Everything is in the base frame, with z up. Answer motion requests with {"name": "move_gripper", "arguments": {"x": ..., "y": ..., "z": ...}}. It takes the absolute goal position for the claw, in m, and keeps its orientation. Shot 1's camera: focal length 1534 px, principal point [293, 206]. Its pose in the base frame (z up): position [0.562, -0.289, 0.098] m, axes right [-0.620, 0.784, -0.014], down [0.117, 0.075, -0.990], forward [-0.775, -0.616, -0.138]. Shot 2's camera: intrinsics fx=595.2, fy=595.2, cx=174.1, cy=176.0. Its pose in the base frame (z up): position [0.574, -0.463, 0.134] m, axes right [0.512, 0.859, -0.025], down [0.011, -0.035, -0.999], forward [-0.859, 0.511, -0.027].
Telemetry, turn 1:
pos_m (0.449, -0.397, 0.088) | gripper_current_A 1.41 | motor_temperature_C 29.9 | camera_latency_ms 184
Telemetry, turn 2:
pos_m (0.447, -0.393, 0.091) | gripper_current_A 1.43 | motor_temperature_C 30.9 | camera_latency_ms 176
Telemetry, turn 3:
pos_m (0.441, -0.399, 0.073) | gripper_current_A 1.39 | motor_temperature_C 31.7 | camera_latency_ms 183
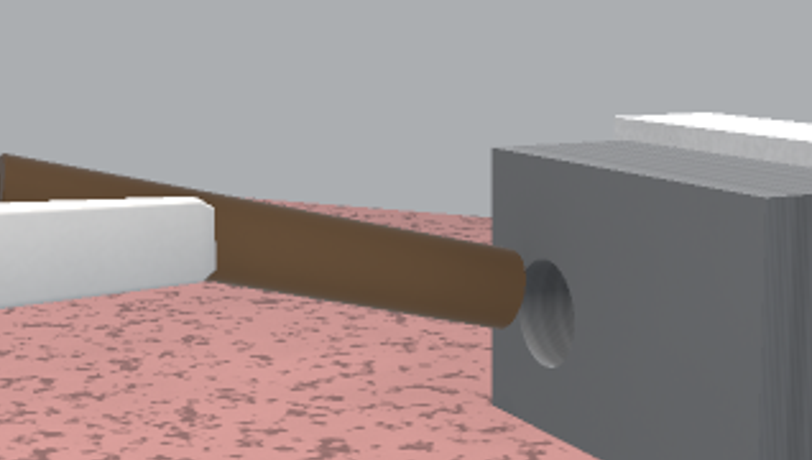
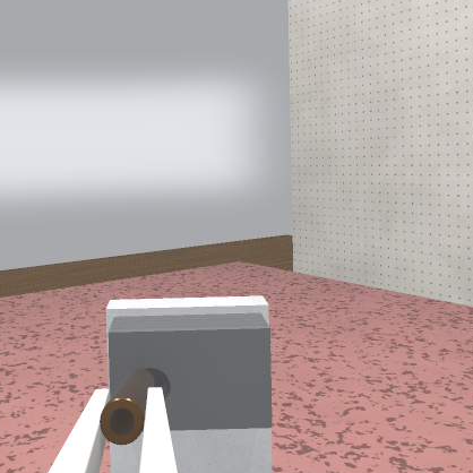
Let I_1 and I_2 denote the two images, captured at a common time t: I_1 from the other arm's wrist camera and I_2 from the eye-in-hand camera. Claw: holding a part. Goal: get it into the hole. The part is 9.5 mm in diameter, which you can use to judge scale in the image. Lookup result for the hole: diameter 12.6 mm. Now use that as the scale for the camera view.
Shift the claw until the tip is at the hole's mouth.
{"name": "move_gripper", "arguments": {"x": 0.440, "y": -0.394, "z": 0.070}}
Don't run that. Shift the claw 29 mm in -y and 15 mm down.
{"name": "move_gripper", "arguments": {"x": 0.441, "y": -0.428, "z": 0.058}}
